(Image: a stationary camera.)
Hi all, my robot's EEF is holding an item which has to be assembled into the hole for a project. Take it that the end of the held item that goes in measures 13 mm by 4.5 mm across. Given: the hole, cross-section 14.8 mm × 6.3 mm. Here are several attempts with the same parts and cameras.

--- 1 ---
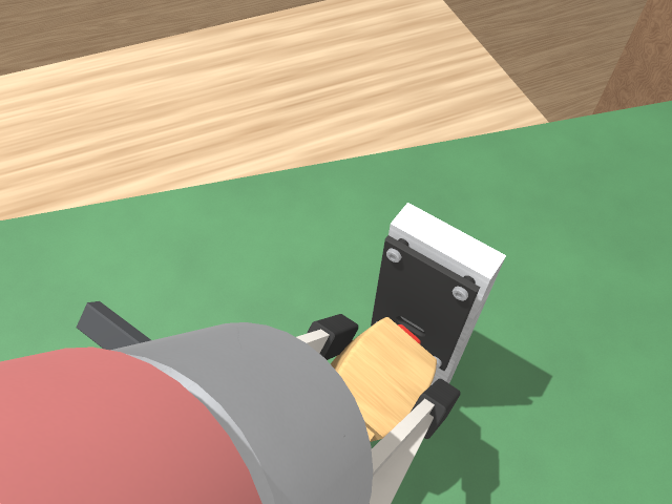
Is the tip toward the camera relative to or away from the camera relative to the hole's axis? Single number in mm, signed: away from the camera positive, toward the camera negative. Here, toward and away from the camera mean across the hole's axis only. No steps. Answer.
-7.6

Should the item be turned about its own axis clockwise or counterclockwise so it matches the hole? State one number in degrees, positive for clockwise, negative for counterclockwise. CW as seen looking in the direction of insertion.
-20

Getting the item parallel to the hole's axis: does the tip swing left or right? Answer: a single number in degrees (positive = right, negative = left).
-1

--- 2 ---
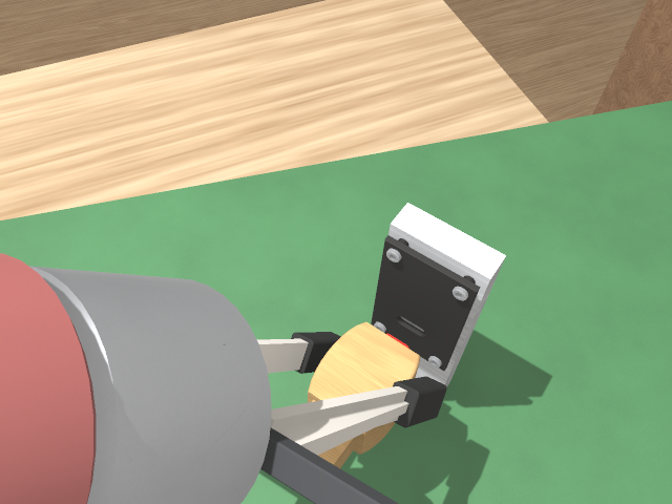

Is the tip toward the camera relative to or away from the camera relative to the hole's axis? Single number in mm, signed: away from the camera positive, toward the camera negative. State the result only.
-2.9

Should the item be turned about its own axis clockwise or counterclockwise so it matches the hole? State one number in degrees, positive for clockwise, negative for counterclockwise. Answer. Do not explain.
+1

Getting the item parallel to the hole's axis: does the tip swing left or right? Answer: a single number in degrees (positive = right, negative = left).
-2

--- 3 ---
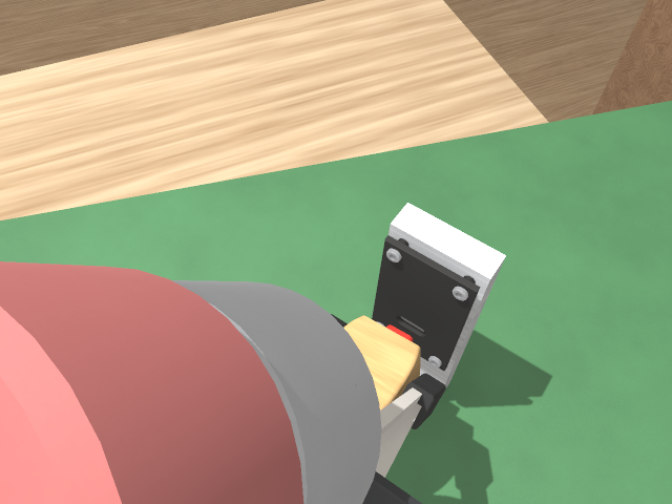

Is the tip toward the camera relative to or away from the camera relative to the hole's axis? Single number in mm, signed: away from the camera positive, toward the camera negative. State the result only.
-12.2

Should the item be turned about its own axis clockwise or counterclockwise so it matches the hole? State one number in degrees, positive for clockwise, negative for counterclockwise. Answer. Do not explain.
+7

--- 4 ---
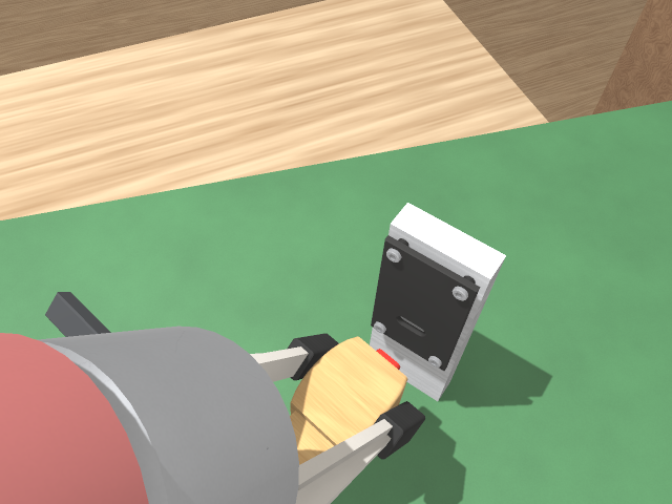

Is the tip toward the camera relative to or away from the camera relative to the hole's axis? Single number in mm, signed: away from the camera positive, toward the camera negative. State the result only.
-0.7

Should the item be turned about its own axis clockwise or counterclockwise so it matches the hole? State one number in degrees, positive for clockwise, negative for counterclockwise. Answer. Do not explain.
-1

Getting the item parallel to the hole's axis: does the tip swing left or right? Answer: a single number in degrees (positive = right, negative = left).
-8

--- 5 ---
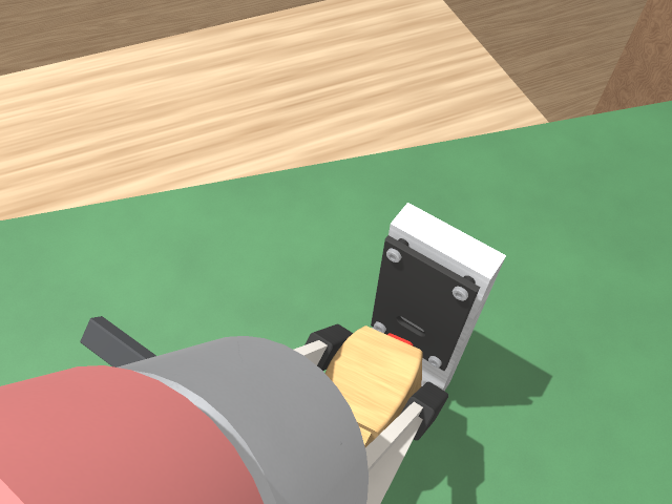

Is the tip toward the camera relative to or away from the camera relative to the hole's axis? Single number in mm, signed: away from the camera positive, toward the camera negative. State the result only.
+1.6

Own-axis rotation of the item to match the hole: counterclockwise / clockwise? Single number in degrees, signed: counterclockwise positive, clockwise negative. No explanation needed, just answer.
-8

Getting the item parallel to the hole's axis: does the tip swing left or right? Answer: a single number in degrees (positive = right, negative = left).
+5

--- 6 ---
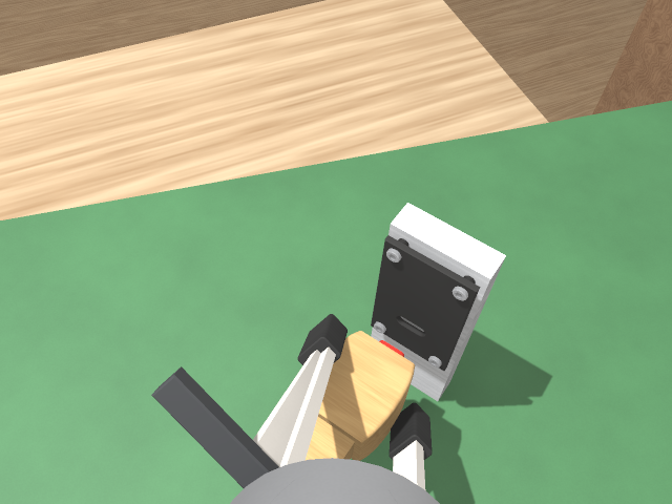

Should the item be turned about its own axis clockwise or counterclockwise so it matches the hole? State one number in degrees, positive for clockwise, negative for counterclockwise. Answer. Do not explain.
0

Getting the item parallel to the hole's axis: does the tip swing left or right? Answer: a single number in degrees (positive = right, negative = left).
0

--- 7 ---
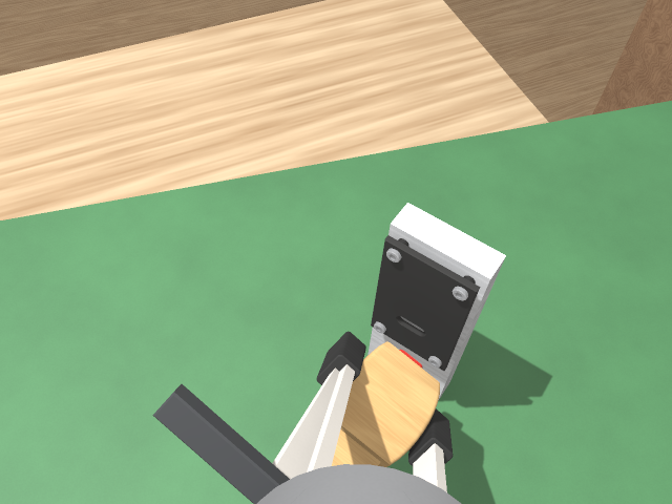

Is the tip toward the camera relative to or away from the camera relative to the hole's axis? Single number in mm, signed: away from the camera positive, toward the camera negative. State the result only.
-5.9

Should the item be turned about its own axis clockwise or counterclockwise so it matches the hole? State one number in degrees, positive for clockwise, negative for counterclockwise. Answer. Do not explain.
-17

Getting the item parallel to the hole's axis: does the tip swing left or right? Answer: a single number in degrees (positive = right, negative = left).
+1

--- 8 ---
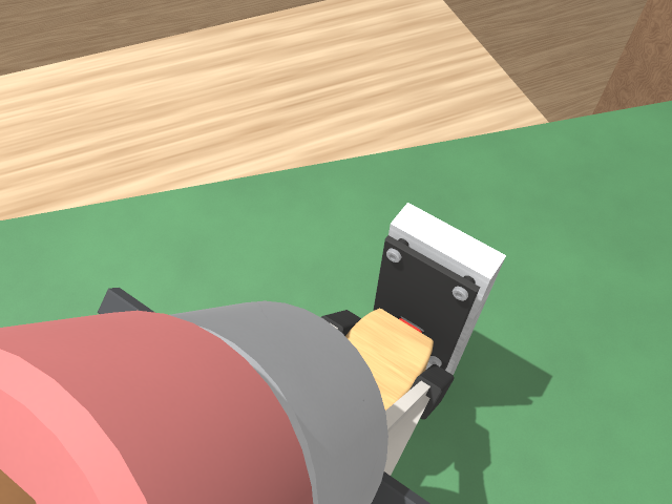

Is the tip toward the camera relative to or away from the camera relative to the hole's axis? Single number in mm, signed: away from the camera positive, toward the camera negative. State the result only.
0.0

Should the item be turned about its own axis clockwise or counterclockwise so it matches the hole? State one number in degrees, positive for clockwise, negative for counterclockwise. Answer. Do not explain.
0

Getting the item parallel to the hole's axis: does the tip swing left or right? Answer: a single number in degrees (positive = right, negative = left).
0
